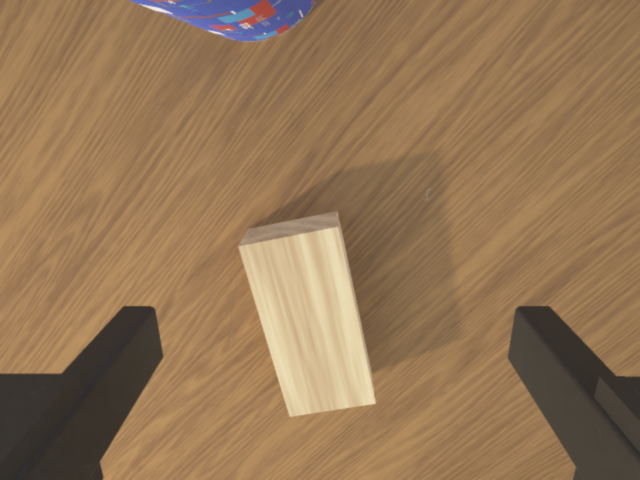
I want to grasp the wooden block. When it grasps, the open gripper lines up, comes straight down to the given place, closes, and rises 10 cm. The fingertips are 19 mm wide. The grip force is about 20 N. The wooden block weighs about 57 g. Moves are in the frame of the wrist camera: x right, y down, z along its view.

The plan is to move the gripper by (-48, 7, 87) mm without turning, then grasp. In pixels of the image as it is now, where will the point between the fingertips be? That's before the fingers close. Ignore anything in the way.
(233, 309)

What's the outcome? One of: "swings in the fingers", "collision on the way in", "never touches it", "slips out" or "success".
collision on the way in
